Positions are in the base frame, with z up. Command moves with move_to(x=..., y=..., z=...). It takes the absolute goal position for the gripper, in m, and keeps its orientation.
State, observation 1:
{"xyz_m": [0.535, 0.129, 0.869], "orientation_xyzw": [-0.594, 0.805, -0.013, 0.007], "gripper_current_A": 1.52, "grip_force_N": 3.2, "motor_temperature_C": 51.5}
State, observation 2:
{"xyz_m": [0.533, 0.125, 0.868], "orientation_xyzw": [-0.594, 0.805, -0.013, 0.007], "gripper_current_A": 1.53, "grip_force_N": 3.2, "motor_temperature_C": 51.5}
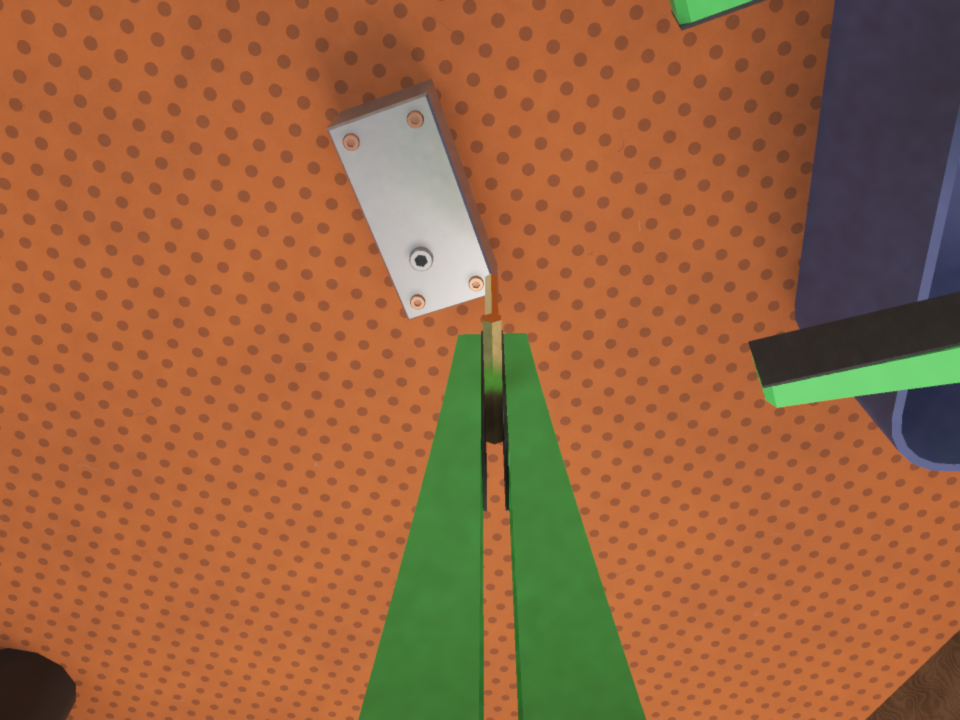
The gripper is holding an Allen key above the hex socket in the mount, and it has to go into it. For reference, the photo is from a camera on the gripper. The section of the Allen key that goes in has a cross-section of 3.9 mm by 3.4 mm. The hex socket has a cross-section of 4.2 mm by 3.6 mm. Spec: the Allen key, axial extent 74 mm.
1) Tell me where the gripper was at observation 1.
[0.535, 0.129, 0.869]
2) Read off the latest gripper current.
1.53 A
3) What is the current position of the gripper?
[0.533, 0.125, 0.868]
